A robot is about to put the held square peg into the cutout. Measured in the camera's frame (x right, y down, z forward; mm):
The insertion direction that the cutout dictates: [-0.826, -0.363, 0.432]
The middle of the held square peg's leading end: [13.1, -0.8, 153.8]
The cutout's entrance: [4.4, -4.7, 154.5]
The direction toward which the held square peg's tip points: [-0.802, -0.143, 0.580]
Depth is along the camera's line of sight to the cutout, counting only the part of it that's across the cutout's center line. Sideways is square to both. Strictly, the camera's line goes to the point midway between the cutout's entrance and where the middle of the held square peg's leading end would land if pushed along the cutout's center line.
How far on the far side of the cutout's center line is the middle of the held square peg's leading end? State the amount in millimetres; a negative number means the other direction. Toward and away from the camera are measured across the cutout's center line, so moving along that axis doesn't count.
3.5
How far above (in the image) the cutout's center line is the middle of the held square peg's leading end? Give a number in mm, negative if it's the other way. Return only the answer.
-0.2
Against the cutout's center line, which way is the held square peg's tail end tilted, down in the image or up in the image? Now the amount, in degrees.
11 degrees up
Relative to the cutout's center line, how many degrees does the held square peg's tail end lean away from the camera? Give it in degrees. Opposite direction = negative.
-10
